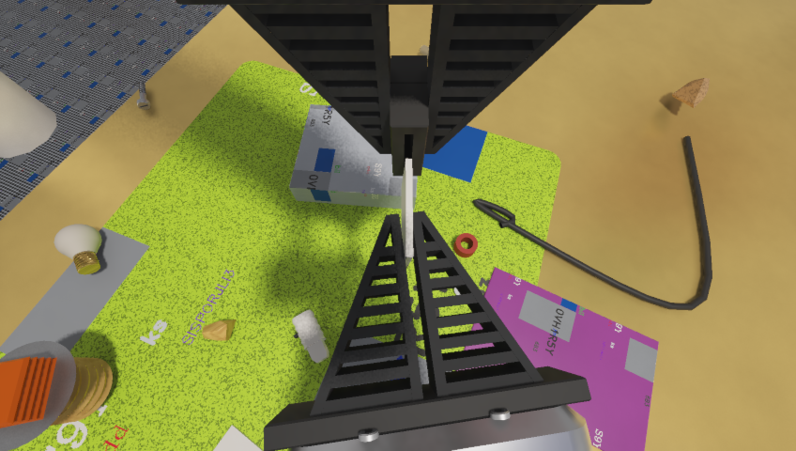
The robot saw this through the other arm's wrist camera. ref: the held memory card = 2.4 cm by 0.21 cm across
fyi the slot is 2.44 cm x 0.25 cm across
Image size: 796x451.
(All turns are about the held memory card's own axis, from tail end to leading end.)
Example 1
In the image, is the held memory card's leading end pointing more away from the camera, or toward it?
away
